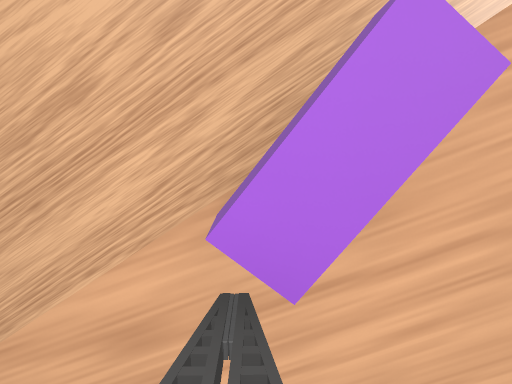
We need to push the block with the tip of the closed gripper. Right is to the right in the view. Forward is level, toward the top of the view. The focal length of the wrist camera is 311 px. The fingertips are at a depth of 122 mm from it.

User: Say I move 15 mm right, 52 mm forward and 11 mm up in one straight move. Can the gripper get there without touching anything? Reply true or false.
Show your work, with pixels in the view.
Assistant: Path of the gripper's tip: (234, 300) to (277, 171)
Height above the table: 8 mm to 19 mm
After 15 mm, a finger hits the block at (270, 285).
Answer: false

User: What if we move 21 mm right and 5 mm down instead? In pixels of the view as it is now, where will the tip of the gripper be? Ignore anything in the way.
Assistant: (288, 293)

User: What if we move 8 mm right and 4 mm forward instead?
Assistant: (254, 290)
